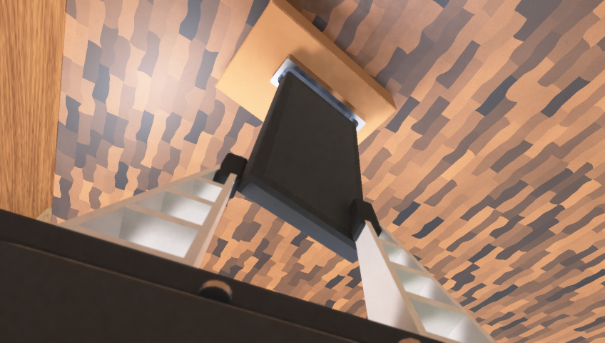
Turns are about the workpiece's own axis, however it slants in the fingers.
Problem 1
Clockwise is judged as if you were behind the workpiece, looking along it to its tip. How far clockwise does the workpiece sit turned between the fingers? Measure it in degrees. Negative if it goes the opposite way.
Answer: 18
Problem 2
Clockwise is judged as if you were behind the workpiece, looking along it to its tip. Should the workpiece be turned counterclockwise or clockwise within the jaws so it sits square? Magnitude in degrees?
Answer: Counterclockwise, 18°
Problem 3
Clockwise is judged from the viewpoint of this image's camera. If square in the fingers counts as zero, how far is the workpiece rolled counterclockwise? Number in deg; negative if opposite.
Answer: -18
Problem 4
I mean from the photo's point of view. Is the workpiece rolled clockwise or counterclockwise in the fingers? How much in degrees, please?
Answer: Clockwise, 18°
